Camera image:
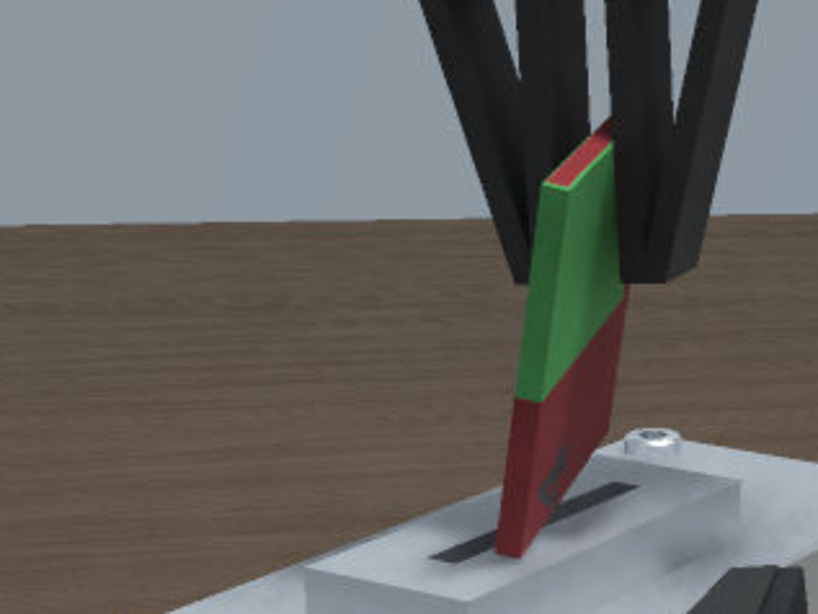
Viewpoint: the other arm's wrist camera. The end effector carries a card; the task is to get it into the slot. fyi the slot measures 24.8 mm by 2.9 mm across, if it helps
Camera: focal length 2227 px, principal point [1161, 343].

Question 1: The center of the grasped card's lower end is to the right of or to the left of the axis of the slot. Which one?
right

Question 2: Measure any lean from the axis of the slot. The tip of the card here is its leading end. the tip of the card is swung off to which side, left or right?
left

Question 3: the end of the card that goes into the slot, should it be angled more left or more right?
right

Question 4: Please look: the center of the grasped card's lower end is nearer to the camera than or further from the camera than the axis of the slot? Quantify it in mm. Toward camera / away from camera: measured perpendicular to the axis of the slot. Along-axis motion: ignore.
further, 1 mm

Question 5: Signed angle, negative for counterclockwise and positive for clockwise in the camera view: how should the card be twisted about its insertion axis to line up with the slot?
20°

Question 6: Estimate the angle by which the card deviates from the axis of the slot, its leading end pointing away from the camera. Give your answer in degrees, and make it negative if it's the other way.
13

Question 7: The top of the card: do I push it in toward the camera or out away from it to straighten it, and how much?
Out away from the camera, 13 degrees

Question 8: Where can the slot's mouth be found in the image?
[539, 520]

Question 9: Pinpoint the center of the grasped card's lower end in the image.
[554, 490]

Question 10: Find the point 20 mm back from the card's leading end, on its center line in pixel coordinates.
[584, 275]

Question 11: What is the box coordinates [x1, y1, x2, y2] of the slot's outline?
[425, 481, 641, 564]

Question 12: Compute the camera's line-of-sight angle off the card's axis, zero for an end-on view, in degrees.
61 degrees

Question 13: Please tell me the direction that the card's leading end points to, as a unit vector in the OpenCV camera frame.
[-0.23, 0.89, 0.39]

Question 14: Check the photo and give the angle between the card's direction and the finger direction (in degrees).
20 degrees

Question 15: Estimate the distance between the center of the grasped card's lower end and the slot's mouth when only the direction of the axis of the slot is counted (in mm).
2 mm

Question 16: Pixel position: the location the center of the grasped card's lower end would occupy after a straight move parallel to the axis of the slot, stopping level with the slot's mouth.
[554, 516]

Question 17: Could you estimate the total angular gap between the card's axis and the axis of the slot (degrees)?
14 degrees
